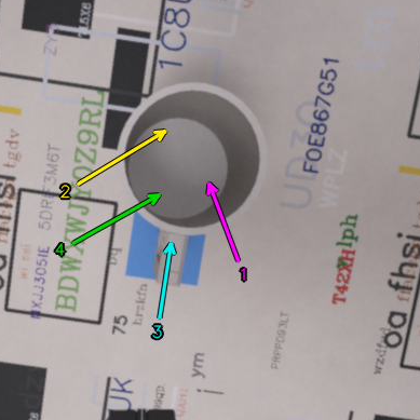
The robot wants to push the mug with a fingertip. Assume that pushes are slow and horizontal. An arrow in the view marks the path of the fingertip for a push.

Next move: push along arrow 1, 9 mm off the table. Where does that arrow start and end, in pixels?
From [238, 260] to [209, 184]

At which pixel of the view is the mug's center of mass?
[180, 177]

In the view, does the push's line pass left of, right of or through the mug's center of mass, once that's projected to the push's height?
Right of it

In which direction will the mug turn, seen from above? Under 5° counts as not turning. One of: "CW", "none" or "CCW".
CCW
